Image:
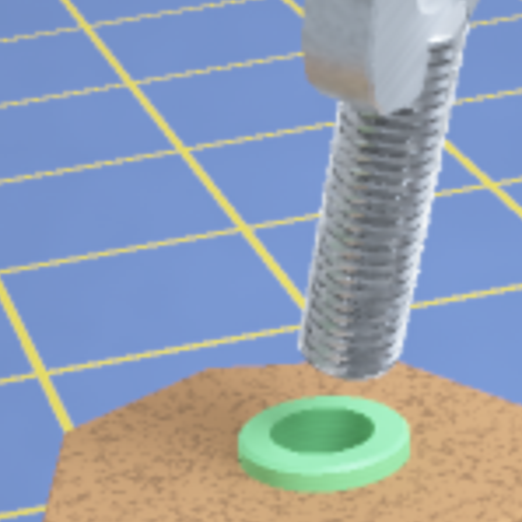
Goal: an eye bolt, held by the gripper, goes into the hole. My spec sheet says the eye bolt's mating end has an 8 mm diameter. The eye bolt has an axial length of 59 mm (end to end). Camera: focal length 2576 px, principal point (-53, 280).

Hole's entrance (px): (322, 430)
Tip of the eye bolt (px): (348, 349)
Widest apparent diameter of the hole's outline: 106 px
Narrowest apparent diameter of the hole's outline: 46 px
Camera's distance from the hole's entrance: 20.7 cm
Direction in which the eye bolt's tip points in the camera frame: [-0.03, 0.75, 0.67]
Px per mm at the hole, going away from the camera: 5.6
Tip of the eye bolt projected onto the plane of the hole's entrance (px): (355, 440)

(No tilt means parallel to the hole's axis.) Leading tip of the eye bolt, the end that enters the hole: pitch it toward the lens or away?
Toward the lens

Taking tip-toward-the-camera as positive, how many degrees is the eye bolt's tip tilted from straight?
-19 degrees

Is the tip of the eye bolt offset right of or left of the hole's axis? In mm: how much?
Right, 2.5 mm

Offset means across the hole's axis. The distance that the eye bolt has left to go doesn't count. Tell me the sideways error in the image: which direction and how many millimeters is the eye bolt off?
Right, 2.5 mm

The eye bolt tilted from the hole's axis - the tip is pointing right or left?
Left
